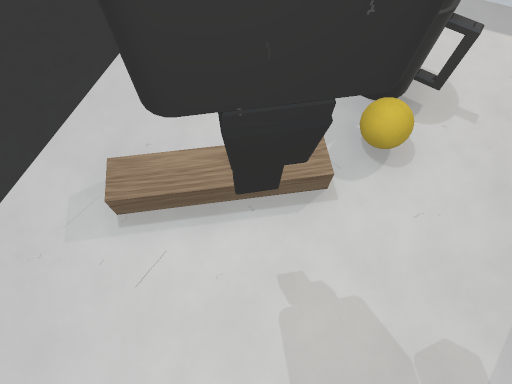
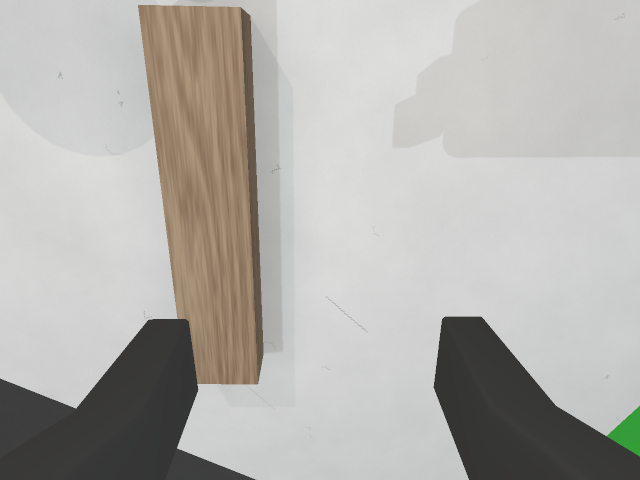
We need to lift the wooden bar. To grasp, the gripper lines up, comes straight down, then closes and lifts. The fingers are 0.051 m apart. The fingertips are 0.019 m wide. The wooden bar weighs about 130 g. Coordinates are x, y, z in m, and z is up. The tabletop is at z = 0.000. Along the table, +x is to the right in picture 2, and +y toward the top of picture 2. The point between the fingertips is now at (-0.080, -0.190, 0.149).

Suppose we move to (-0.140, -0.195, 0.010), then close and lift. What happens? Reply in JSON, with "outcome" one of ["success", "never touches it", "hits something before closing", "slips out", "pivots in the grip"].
{"outcome": "hits something before closing"}

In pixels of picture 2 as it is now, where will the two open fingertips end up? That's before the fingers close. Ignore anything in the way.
(151, 197) and (249, 196)
